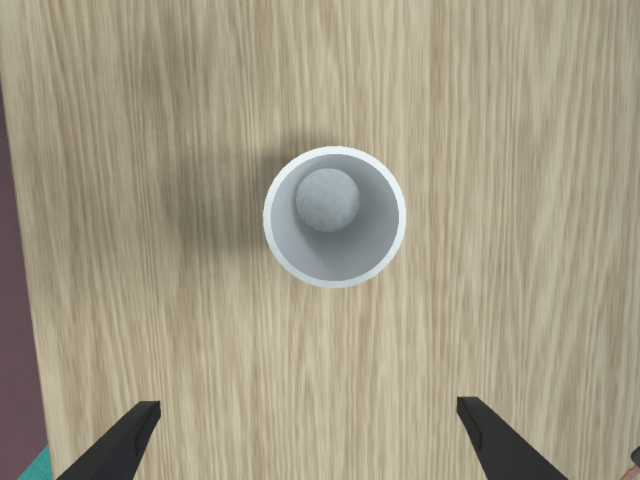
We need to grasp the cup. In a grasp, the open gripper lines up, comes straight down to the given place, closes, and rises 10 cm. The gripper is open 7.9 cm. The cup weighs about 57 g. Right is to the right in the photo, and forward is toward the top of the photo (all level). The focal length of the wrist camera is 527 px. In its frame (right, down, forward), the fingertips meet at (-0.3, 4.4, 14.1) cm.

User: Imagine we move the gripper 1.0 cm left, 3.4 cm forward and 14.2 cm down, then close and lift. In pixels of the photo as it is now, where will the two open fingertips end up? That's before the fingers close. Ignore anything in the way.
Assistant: (213, 213) and (365, 212)

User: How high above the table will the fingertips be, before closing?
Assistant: 7.1 cm

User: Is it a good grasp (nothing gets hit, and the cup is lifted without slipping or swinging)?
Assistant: Yes.

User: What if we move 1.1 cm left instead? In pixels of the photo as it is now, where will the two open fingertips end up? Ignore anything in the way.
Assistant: (119, 408) and (416, 404)

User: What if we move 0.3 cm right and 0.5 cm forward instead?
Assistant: (169, 390) and (467, 386)

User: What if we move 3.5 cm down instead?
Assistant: (190, 356) and (427, 353)

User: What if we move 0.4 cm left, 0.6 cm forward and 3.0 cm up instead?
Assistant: (101, 453) and (481, 447)

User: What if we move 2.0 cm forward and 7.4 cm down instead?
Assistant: (209, 269) and (407, 268)

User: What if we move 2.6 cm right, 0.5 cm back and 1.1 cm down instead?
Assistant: (262, 404) and (533, 401)

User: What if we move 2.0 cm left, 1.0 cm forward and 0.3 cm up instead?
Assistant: (76, 380) and (384, 376)
